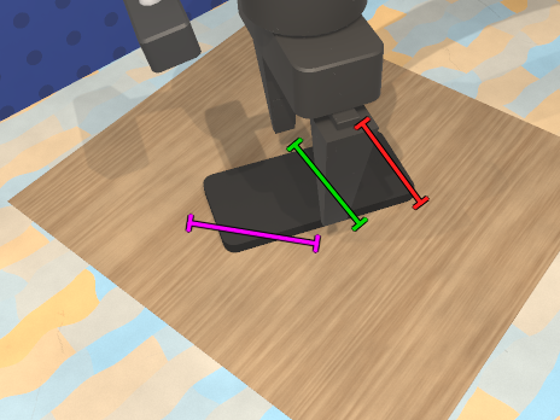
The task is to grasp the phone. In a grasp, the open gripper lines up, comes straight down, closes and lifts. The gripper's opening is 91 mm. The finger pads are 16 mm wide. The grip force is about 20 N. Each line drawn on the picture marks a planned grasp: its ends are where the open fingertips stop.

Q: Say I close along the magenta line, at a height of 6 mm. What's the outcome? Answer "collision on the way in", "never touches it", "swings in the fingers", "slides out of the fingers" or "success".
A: slides out of the fingers
